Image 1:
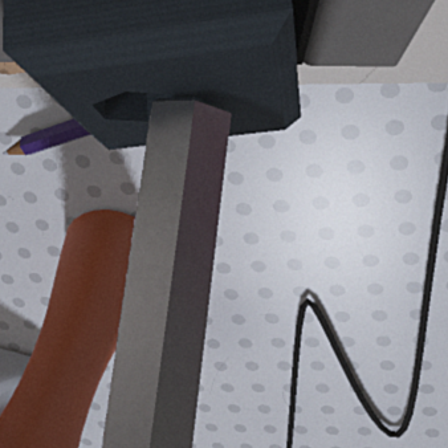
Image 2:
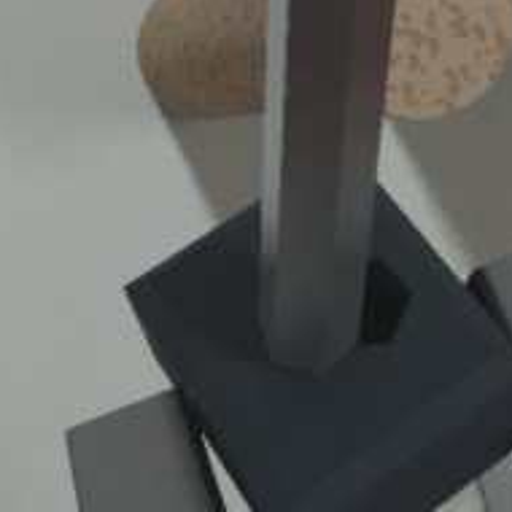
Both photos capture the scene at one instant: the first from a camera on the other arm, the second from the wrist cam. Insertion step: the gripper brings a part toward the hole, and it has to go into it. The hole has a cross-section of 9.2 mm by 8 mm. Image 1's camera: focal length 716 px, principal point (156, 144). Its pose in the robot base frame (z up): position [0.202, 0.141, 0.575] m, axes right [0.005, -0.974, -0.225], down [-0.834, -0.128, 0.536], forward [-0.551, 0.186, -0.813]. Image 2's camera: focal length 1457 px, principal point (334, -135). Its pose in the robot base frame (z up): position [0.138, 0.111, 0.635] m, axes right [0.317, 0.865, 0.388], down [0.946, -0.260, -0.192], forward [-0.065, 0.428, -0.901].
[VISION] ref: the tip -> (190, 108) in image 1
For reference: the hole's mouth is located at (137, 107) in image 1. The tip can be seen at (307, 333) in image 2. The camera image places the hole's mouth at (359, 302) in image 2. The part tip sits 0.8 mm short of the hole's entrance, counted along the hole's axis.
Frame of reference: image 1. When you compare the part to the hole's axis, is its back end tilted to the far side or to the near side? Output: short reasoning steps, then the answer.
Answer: If it were straight, the part would be seen about 70° from end-on
It's seen about 72° from end-on
Its back end leans 72 - 70 = 2° to the far side, so its tip points to the near side
Answer: far side
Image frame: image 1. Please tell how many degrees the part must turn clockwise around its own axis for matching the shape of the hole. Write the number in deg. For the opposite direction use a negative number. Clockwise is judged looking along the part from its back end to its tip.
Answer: -16
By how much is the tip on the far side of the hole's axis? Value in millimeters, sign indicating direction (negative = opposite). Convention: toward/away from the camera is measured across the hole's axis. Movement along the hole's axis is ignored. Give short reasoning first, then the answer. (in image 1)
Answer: Image 1: tip at (190, 108), hole at (137, 107)
Image 2: tip at (307, 333), hole at (359, 302)
Let g be the gap along the axis, d the offset away from image 1's camera, and s the offset to the right in image 1
s ≈ 5.2 mm
In image 1 it looks 0.4 mm out along the axis: 0.94 g + 0.34 d - 0.01 s = 0.4
In image 2 it looks -1.5 mm out along the axis: 0.46 g + 0.87 d - 0.2 s = -1.5
Solving: g = 0.8 mm, d = -1.0 mm
Answer: -1.0
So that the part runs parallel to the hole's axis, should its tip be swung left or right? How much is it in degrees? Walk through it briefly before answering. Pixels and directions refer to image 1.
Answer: Tip at (190, 108)
20 mm back along its center line: (162, 319)
If it were straight, that would be at (205, 321)
The difference has a component of 42.3 px left
At about 11.21 px/mm, that's 42.3 / 11.21 = 3.8 mm
Its back end leans asin(3.8 / 20) = 11° that way, so its tip points right
Answer: left, 11 degrees
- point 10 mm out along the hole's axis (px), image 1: (142, 207)
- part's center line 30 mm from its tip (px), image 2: (324, 99)
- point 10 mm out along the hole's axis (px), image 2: (347, 244)
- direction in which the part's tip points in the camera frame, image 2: [-0.05, 0.76, 0.65]
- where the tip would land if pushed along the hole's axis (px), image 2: (309, 337)
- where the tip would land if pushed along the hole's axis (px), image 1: (189, 100)
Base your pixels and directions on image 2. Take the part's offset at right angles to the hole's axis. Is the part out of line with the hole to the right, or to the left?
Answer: left
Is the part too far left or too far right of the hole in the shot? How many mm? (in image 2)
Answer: Left, 4.9 mm
